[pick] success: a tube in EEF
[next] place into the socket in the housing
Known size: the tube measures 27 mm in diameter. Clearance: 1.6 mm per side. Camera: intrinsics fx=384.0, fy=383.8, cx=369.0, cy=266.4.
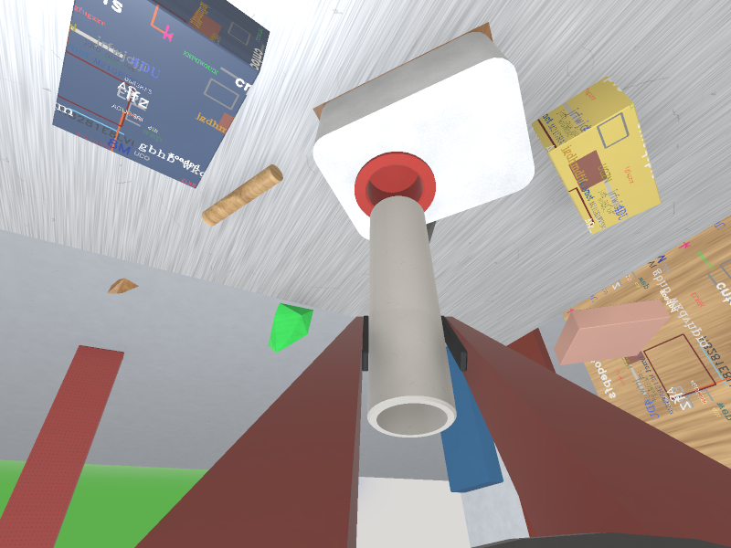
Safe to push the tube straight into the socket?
Yes. It's lined up and straight, so slide it straight in.

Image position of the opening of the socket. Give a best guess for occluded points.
(395, 191)

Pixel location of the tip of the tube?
(397, 219)

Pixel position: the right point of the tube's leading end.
(424, 216)

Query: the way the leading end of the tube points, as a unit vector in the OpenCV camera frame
[0.01, -0.69, 0.72]

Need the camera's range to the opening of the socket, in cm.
21.1 cm

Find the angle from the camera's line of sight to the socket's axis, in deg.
32.6

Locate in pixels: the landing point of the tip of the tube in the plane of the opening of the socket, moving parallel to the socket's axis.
(394, 192)

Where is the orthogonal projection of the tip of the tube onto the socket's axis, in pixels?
(397, 217)
